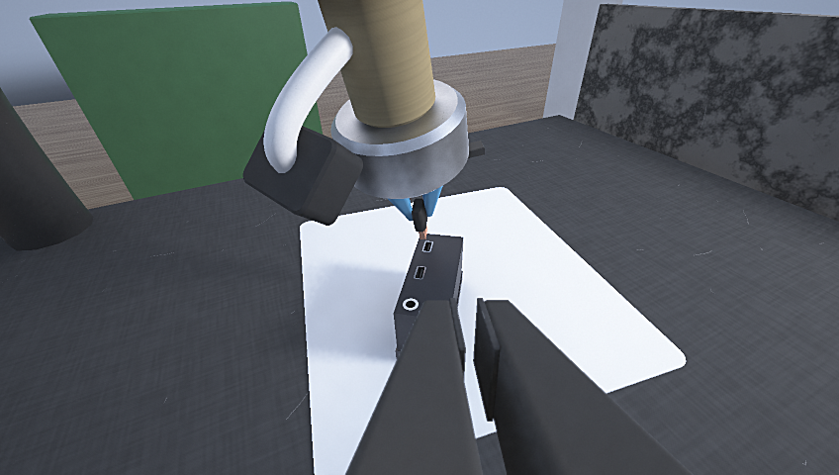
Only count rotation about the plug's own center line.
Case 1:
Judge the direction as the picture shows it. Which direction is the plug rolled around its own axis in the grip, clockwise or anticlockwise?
Clockwise
